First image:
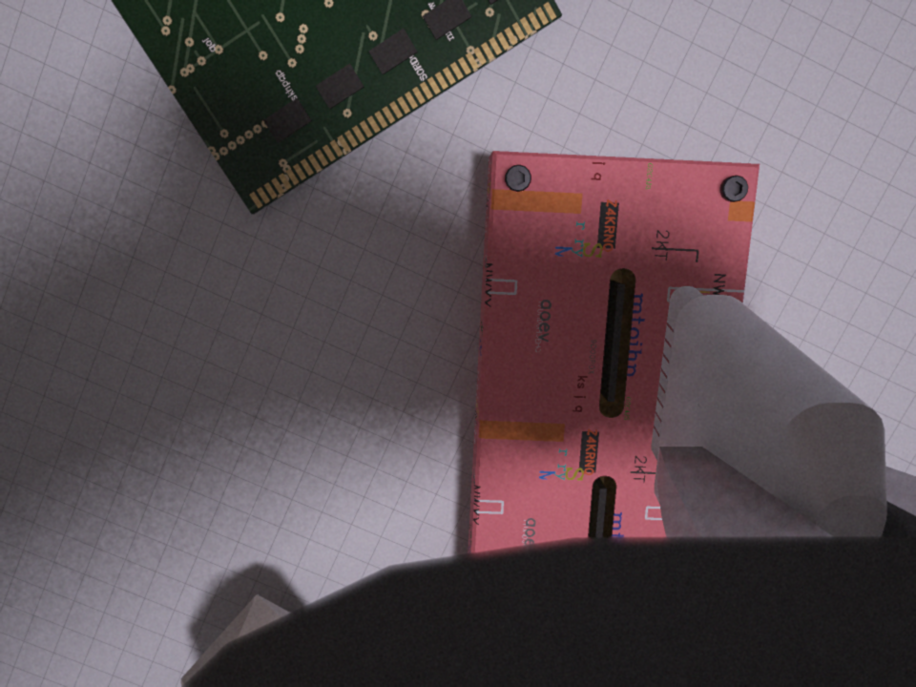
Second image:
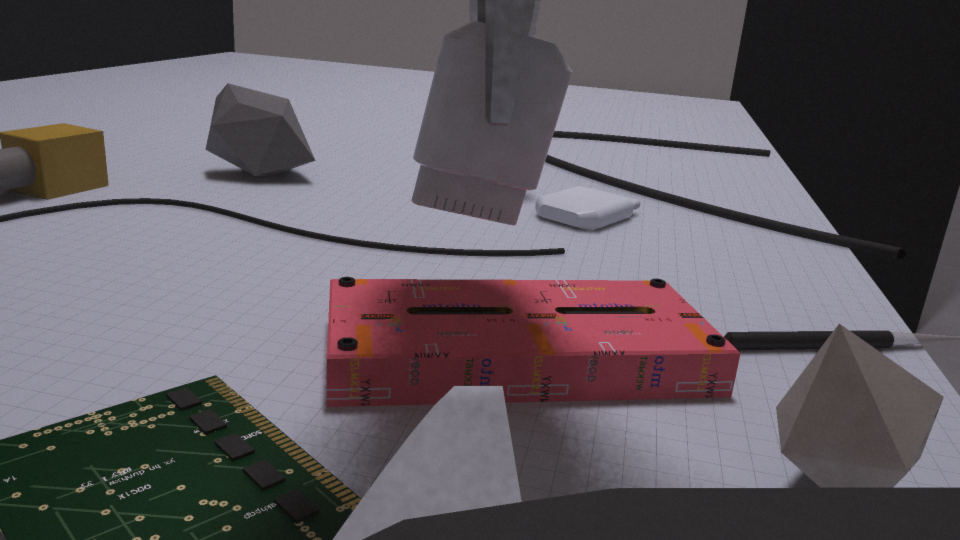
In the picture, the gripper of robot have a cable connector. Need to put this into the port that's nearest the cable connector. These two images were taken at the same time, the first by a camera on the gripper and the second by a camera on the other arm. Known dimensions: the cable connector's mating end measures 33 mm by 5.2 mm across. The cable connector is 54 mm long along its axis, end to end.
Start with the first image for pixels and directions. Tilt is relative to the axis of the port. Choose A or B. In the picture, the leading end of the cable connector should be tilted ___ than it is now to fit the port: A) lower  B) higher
A
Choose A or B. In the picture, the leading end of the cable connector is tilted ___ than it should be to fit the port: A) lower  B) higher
B
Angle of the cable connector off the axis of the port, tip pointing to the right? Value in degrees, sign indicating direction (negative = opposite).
0.2
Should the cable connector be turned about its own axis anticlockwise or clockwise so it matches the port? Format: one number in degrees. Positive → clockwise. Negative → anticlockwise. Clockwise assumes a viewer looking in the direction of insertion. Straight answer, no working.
2.5
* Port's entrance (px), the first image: [617, 344]
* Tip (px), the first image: [674, 375]
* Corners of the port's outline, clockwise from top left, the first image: [610, 268], [636, 270], [623, 417], [598, 416]
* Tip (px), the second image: [464, 213]
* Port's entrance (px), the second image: [460, 310]
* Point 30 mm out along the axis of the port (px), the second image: [466, 218]
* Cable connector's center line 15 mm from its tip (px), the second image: [477, 165]
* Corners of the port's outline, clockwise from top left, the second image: [406, 307], [510, 306], [513, 314], [407, 314]
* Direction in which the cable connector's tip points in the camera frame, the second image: [-0.27, 0.92, 0.30]
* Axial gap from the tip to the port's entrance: 30.7 mm
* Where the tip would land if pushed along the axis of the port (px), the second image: [458, 307]
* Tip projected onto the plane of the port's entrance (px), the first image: [629, 344]
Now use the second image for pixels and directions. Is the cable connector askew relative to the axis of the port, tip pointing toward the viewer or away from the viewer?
Toward
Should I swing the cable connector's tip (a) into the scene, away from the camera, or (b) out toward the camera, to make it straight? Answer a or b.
a
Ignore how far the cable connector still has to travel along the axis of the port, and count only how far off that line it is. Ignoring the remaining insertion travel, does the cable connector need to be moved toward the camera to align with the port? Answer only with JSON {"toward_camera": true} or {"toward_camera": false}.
{"toward_camera": true}
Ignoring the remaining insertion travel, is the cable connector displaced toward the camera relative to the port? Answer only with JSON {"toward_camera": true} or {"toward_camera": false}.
{"toward_camera": false}
